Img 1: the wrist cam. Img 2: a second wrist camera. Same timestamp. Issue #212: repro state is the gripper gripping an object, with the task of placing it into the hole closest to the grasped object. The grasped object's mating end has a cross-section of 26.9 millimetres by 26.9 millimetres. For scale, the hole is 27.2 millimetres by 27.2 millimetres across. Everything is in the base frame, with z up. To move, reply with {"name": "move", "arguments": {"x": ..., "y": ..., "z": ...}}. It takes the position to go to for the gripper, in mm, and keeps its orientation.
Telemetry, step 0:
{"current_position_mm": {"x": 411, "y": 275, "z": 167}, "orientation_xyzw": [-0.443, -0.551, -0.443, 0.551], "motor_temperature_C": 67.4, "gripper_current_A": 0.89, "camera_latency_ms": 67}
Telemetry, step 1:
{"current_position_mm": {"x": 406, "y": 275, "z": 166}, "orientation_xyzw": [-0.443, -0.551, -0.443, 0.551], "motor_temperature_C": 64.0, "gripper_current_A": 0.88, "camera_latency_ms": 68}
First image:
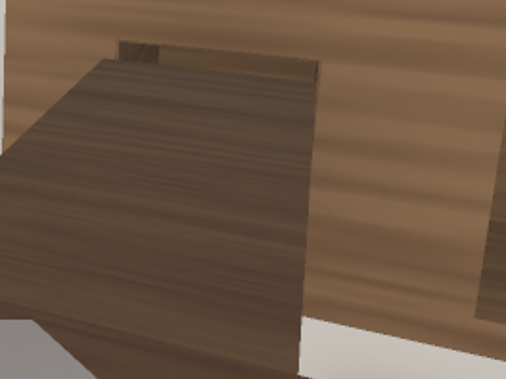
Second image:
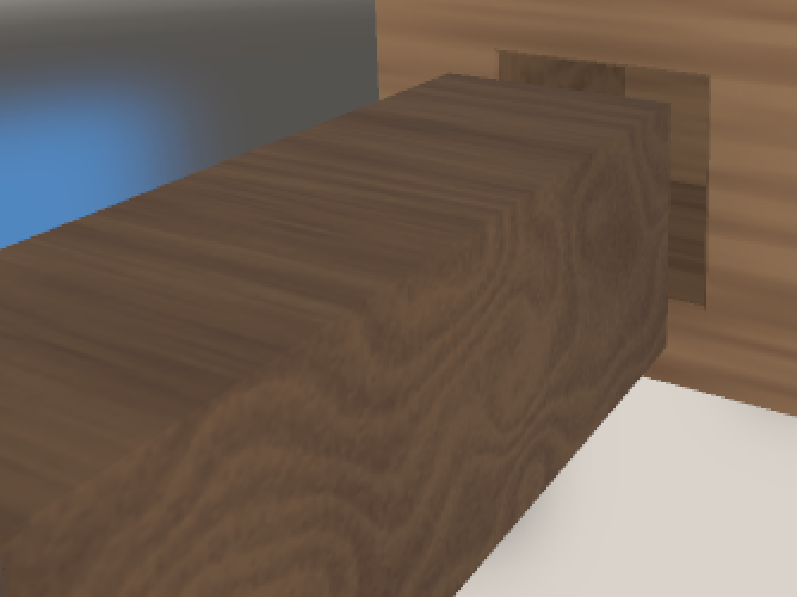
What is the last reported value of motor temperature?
64.0 C
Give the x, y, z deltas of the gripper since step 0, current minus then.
{"x": -5, "y": 0, "z": -1}
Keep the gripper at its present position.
{"name": "move", "arguments": {"x": 406, "y": 275, "z": 166}}
